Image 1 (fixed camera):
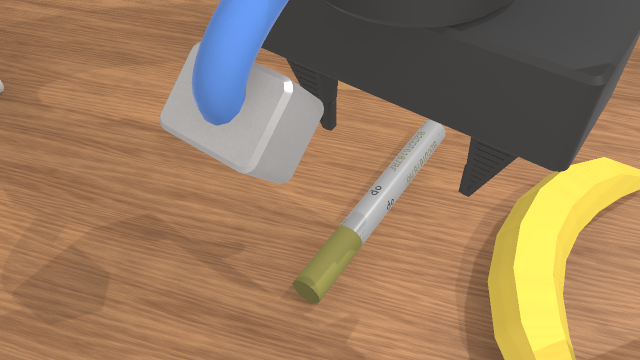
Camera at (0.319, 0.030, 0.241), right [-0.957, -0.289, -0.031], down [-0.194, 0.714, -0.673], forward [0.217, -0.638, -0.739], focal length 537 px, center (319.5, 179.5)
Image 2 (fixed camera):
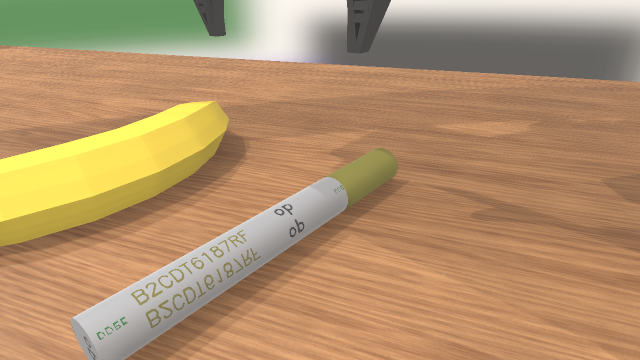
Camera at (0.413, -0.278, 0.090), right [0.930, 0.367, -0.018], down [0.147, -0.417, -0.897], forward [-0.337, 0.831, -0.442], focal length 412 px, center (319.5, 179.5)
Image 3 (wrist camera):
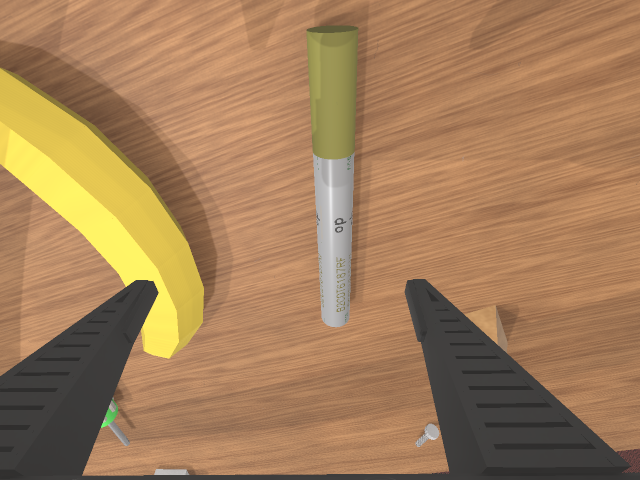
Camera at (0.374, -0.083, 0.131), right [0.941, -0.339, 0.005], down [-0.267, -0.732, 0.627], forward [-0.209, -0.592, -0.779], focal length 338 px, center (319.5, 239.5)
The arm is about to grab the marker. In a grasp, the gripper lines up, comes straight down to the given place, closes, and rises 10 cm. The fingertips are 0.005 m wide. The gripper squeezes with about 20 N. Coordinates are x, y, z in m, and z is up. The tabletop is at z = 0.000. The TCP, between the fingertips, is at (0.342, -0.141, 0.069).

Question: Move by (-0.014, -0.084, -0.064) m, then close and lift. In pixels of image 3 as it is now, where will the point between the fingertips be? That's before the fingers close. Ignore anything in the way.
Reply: (328, 304)

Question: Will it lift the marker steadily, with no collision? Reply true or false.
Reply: true

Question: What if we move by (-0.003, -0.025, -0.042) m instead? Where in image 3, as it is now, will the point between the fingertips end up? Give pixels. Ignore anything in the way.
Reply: (308, 252)

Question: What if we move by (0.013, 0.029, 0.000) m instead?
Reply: (283, 181)
